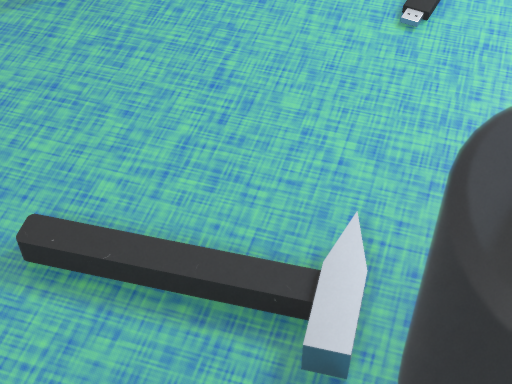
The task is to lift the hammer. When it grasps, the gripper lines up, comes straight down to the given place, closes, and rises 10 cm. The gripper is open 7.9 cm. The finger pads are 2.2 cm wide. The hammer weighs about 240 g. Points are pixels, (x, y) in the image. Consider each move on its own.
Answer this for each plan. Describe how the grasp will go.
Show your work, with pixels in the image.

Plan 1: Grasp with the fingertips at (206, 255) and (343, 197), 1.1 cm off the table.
Way in: a finger hits the hammer at (183, 242).
Answer: A finger hits the hammer on the way in.

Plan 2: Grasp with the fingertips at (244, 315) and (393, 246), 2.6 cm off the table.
Way in: clear.
Between the pads: nothing. They close 0.6 cm short of it.
Answer: The fingers miss it, and close on air.

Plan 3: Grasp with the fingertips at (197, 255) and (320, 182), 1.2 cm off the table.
Way in: a finger hits the hammer at (209, 266).
Answer: A finger hits the hammer on the way in.

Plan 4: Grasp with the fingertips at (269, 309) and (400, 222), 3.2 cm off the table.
Way in: clear.
Between the pads: nothing. They close 1.1 cm short of it.
Answer: The fingers miss it, and close on air.
